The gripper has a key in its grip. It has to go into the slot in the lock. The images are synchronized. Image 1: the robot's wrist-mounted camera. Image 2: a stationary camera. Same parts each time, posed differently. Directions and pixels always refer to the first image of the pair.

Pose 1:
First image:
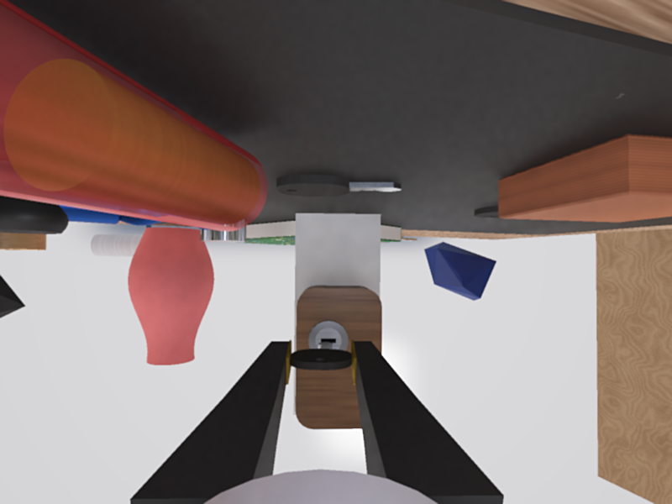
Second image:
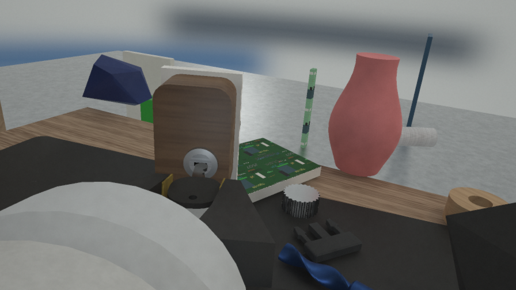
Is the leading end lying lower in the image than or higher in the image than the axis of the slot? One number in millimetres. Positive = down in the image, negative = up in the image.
1.1

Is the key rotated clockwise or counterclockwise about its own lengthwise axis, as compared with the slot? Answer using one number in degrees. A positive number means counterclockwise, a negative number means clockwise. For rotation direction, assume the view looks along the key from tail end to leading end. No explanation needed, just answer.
0

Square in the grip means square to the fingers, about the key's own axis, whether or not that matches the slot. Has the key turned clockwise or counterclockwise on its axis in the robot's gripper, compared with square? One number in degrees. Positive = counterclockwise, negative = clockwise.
0

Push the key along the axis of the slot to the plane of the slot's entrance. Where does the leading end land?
(325, 343)

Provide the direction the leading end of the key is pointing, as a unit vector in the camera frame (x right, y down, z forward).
[0.03, 0.03, 1.00]

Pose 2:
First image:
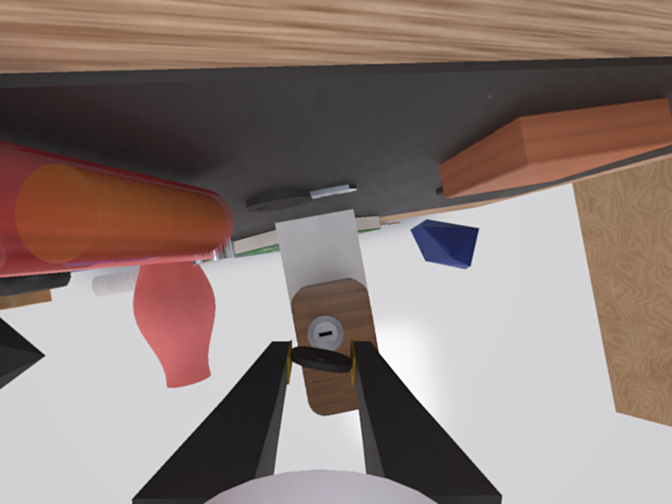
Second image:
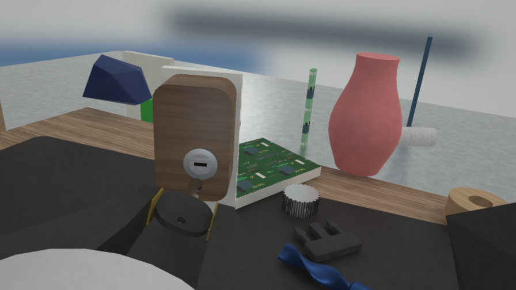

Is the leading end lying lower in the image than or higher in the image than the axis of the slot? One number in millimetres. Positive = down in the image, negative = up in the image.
1.0

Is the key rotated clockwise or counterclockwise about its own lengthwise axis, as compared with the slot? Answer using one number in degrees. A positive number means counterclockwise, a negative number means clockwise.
-21

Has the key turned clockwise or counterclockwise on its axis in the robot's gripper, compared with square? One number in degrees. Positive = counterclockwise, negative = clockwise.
-10

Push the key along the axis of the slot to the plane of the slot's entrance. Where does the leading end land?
(321, 335)

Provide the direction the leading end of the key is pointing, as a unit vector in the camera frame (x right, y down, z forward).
[-0.03, 0.02, 1.00]

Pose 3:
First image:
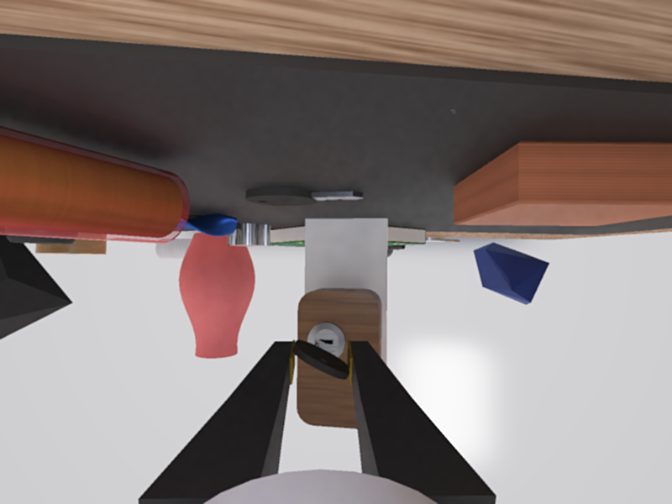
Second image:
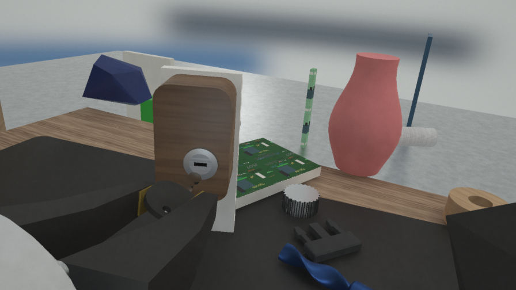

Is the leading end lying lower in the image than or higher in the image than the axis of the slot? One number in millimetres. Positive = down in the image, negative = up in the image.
-1.2

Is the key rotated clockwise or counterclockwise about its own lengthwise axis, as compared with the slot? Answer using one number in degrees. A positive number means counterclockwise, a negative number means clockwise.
-27

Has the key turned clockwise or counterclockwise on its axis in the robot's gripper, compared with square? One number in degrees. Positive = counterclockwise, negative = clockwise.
-27

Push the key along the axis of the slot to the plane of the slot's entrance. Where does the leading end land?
(325, 339)

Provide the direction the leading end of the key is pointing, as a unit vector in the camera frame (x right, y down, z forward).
[-0.03, 0.02, 1.00]
